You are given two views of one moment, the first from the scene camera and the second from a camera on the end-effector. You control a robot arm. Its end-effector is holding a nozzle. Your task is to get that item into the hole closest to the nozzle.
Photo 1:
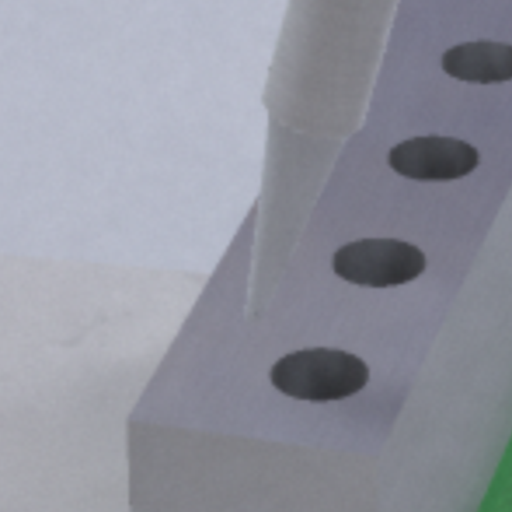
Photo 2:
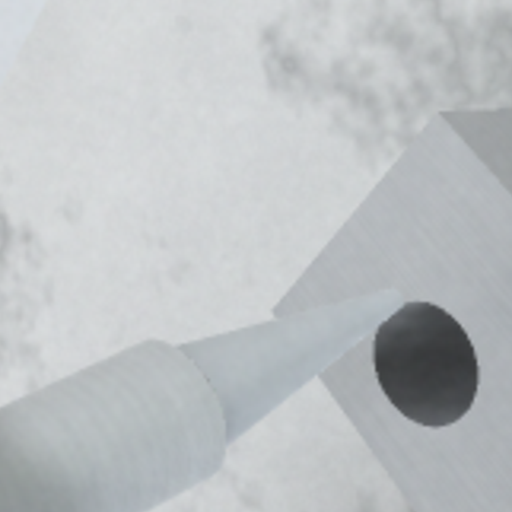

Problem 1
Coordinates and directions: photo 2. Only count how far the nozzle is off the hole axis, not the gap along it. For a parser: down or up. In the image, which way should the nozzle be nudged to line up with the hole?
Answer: down
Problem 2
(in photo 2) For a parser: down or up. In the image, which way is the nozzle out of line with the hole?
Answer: up
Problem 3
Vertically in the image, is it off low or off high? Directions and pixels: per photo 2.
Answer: High
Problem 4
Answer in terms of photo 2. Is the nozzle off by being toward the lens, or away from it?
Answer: Toward the lens, 5 mm.
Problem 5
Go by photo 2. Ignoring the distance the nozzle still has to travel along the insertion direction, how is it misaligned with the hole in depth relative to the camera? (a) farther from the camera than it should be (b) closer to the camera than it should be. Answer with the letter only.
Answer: b
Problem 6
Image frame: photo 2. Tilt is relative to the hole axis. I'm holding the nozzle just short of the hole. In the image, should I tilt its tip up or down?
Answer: Down
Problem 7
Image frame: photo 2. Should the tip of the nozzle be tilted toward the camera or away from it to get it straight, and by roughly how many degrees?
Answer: Away from the camera, 9°
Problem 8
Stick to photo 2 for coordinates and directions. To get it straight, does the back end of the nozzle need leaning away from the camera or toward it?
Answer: Toward the camera
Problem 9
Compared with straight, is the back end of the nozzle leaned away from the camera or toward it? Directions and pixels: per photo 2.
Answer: Away from the camera
